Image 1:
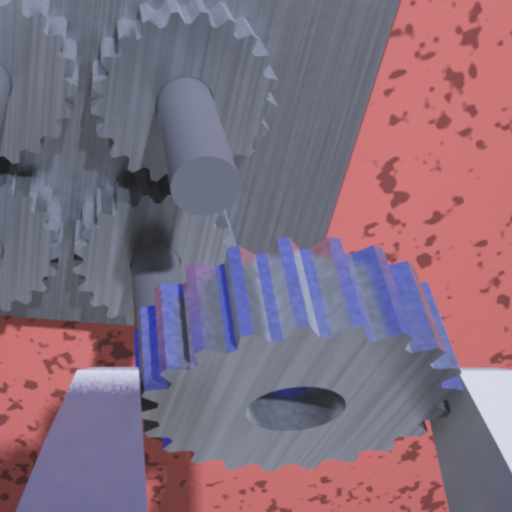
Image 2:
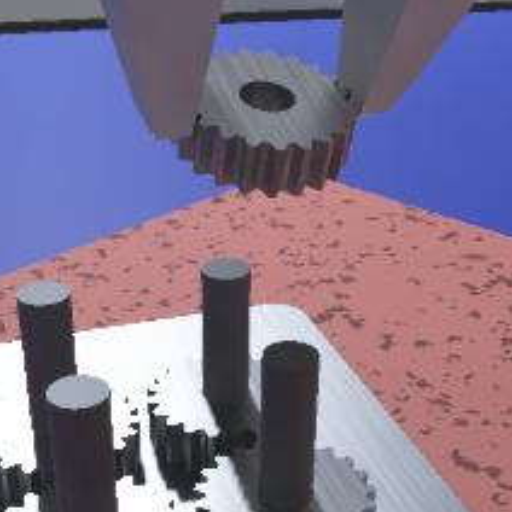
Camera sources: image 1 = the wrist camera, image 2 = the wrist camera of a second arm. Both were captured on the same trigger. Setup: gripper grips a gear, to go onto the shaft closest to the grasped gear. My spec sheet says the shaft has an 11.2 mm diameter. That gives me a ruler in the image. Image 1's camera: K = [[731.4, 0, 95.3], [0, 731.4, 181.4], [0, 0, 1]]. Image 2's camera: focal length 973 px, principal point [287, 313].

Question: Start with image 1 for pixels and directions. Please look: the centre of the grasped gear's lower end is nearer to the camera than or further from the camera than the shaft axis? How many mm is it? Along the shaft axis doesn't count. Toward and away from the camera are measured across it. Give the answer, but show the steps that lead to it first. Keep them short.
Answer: Image 1: leading end at [279, 327], shaft at [205, 186]
Image 2: leading end at [259, 143], shaft at [225, 268]
Let g be the gap along the axis, d the offset away from image 1's camera, and s the offset to the right in image 1
s ≈ 4.6 mm
In image 1 it looks 19.9 mm out along the axis: 0.53 g + 0.85 d - 0.03 s = 19.9
In image 2 it looks 26.1 mm out along the axis: 0.9 g - 0.32 d + 0.29 s = 26.1
Solving: g = 29.4 mm, d = 5.3 mm
=> Further, 5.3 mm
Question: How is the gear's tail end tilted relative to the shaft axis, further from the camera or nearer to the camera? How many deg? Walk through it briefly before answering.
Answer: Leading end at [279, 327]
10 mm back along its center line: [293, 399]
If it were straight, that would be at [297, 384]
The difference has a component of 16.5 px further from the camera
At about 5.96 px/mm, that's 16.5 / 5.96 = 2.8 mm
Its tail end leans asin(2.8 / 10) = 16° that way, so its leading end points nearer to the camera
=> Further, 16 deg
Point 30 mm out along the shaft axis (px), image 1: [235, 308]
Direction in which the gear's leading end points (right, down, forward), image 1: [0.00, -0.73, 0.68]
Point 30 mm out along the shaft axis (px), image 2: [225, 138]
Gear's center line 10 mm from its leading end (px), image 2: [266, 101]
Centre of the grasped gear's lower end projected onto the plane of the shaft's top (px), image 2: [257, 270]
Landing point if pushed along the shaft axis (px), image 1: [240, 205]
